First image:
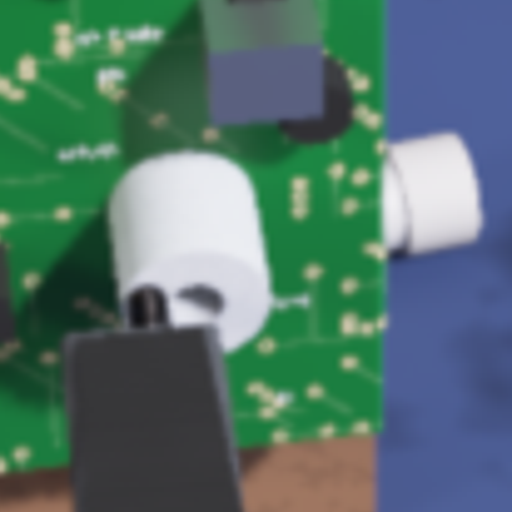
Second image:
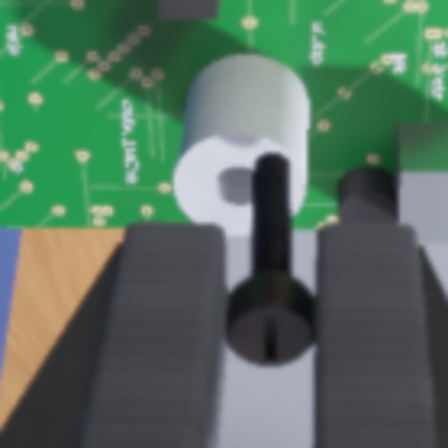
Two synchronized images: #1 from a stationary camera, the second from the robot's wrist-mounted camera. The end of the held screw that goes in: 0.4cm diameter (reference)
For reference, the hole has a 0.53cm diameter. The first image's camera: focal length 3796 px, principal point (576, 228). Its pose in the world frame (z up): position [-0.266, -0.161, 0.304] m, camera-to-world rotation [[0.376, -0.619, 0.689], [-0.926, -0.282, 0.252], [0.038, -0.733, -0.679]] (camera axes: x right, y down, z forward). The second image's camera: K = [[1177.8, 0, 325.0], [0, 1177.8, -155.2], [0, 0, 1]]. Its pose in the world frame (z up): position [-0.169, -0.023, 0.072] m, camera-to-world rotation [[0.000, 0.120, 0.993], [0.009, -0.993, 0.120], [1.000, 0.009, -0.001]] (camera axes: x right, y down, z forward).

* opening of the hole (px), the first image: (196, 305)
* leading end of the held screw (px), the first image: (146, 298)
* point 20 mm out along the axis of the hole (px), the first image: (220, 463)
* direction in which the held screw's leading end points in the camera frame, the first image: [-0.17, -0.64, 0.74]
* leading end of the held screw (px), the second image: (272, 165)
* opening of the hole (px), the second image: (239, 186)
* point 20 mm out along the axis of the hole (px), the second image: (223, 344)
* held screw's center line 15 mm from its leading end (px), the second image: (271, 280)
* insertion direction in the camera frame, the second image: [0.00, -0.43, 0.90]
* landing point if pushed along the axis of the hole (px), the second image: (273, 150)
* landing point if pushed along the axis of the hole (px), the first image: (144, 282)
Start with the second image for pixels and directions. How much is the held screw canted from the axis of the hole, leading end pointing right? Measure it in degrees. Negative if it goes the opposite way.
-2
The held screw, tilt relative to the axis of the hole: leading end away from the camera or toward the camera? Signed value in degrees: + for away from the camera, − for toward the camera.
0
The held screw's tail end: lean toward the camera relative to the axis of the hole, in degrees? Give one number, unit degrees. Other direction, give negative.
0
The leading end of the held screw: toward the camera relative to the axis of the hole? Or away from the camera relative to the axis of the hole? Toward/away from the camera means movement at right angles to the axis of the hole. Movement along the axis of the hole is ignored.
toward
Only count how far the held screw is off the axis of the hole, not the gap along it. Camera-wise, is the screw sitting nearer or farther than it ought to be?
nearer
